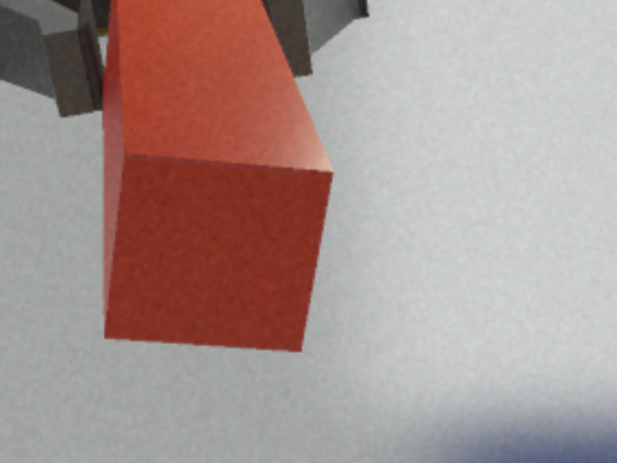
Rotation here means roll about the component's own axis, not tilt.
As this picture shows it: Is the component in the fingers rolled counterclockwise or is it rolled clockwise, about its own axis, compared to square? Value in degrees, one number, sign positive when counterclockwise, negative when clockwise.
-16

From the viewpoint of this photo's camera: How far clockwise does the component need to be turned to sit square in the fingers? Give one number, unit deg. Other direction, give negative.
-16

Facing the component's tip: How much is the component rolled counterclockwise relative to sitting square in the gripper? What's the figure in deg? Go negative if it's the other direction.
-16

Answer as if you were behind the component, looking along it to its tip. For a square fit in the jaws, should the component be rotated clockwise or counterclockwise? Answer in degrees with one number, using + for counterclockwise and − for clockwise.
-16
